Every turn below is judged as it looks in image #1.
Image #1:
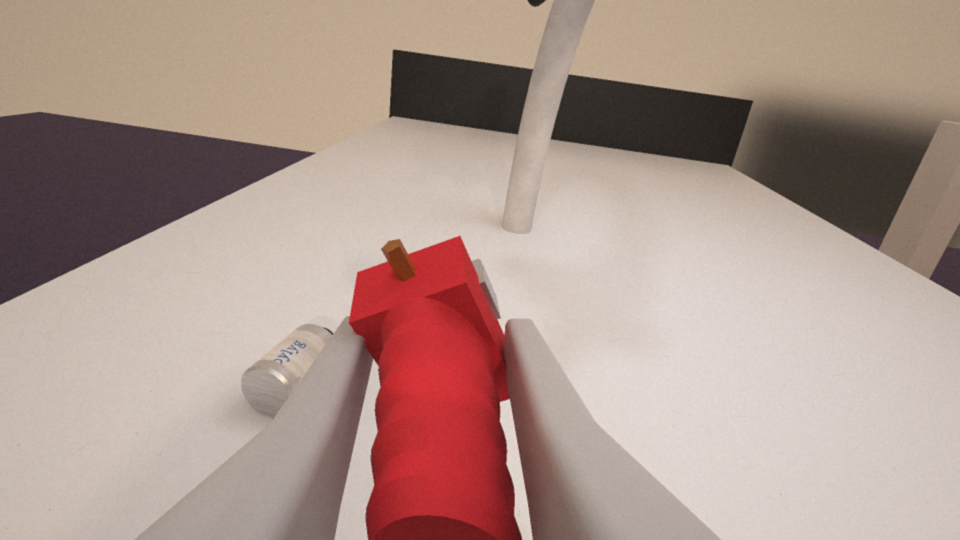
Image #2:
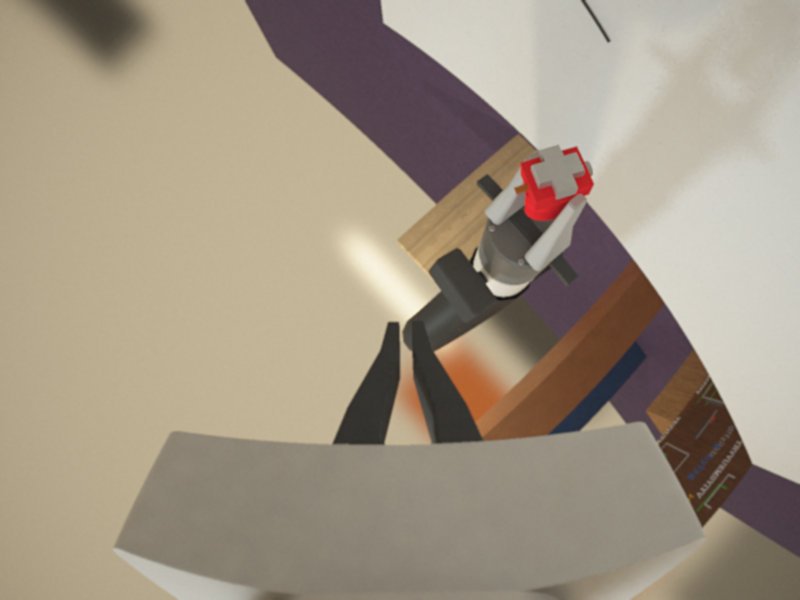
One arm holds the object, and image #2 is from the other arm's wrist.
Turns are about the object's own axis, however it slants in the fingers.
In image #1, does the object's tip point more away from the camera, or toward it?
Away
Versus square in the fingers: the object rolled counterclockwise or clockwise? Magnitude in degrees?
Counterclockwise, 23 deg
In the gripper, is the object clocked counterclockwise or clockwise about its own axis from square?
Counterclockwise
